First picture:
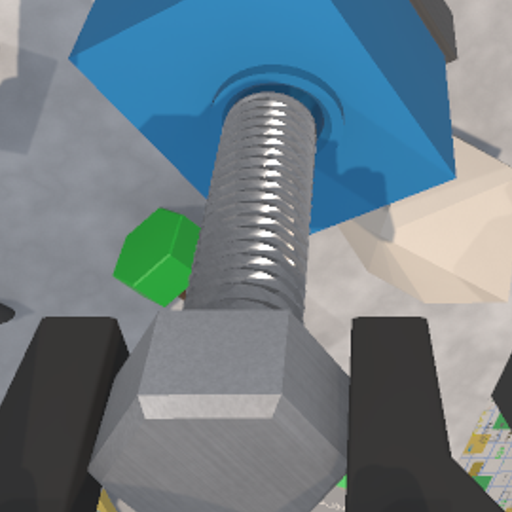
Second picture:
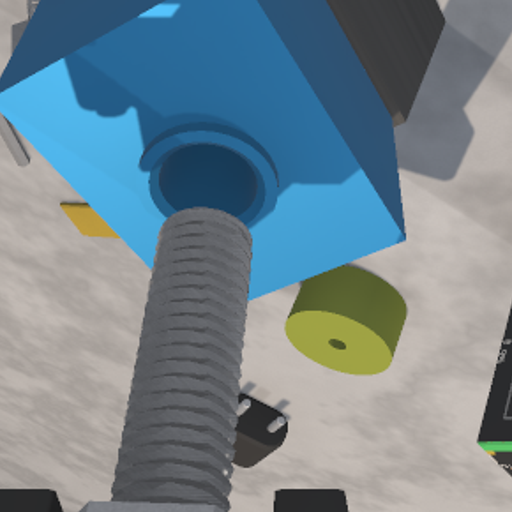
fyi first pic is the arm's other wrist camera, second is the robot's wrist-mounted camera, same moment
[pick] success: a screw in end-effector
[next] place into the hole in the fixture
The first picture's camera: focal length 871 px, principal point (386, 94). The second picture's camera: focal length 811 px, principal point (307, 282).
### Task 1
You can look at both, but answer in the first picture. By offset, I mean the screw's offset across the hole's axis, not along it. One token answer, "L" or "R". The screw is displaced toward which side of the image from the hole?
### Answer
L

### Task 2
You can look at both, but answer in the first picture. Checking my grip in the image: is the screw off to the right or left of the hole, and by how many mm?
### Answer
Left, 1.0 mm

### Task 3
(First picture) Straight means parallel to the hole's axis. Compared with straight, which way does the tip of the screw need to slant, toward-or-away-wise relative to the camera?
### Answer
Toward the camera

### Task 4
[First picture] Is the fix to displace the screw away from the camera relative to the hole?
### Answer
Yes

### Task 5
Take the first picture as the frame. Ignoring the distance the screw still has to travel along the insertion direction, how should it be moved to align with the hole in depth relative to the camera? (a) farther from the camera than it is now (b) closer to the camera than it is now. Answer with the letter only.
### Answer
a
